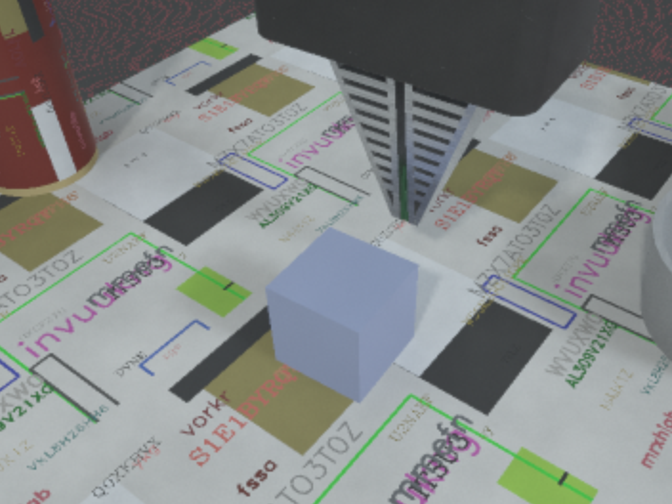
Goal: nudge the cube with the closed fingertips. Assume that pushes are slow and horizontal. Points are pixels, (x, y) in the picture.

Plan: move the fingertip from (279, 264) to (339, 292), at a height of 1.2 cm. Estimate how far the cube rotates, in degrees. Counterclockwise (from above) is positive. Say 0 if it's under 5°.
-27
